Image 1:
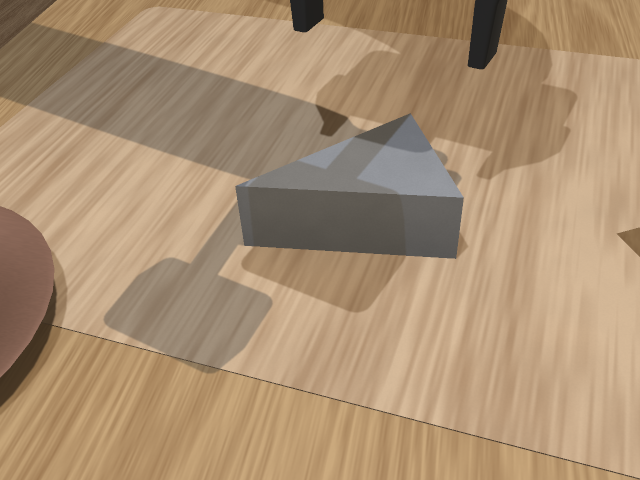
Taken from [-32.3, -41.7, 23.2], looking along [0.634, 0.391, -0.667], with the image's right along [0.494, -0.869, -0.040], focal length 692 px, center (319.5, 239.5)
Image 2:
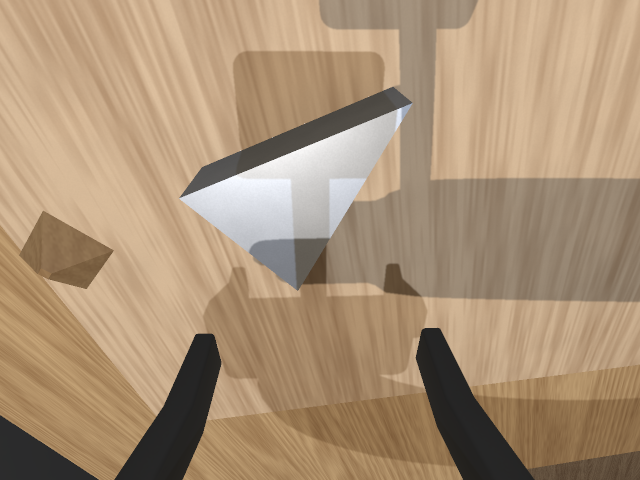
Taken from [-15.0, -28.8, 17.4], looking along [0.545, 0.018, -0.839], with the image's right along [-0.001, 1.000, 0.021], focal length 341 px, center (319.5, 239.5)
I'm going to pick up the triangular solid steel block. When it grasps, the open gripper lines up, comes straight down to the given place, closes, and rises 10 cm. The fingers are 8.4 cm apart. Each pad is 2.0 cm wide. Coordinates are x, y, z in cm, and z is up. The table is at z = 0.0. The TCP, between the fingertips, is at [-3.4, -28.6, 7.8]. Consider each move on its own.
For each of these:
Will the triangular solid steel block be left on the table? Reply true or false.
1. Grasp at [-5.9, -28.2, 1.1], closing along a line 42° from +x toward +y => true
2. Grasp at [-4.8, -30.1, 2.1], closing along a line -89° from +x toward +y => true
